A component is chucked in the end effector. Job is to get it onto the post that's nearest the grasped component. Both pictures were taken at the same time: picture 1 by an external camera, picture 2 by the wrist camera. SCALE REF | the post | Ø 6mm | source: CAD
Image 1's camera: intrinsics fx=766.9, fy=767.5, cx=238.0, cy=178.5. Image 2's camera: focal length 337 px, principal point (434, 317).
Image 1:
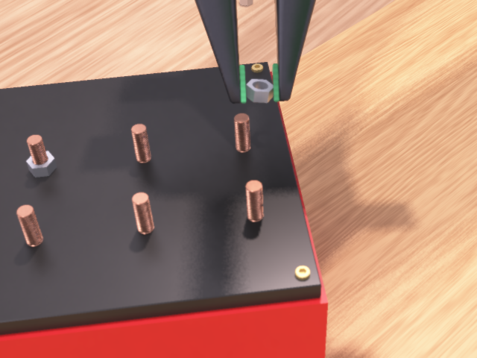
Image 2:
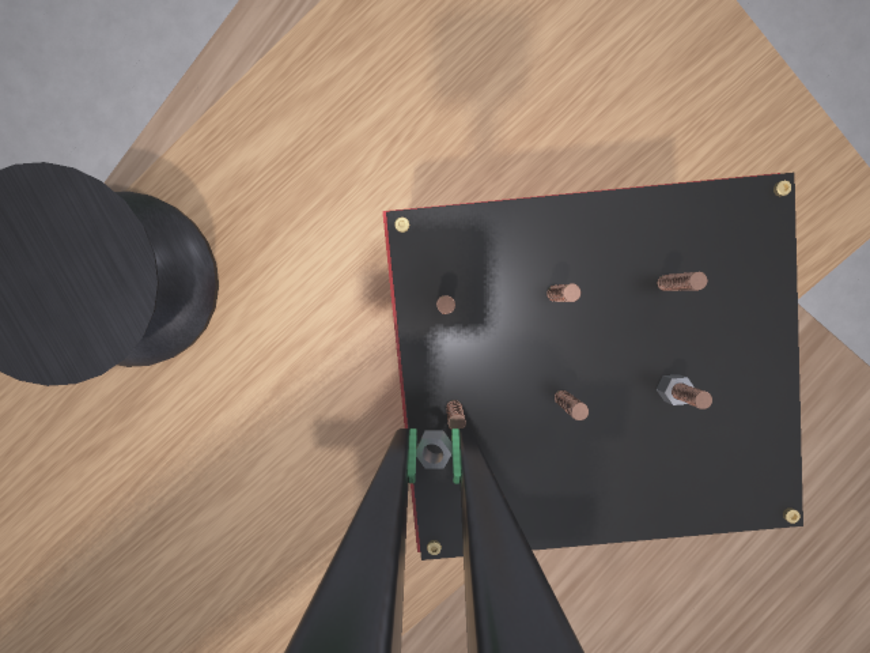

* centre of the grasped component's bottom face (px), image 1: (258, 96)
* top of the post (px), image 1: (241, 117)
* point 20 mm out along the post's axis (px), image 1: (239, 75)
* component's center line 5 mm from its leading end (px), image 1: (260, 85)
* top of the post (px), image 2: (457, 423)
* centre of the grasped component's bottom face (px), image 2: (435, 444)
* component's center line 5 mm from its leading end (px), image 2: (432, 453)
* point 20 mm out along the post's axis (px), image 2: (462, 451)
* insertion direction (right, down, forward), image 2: [0.00, -0.06, 1.00]
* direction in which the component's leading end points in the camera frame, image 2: [0.17, -0.19, 0.97]
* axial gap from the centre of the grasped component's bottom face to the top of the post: 7 mm
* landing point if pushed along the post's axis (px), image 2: (435, 435)
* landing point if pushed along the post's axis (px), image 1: (259, 110)
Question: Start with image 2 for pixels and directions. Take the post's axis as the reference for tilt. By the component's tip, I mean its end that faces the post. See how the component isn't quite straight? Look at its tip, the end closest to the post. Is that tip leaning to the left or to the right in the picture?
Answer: Right
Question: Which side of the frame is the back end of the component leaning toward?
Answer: Left
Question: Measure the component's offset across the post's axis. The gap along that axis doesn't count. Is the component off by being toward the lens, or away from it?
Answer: Away from the lens, 3 mm.
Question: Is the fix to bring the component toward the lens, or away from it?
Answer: Toward the lens, 3 mm.
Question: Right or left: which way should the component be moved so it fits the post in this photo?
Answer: right
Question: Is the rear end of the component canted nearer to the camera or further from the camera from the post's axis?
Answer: further
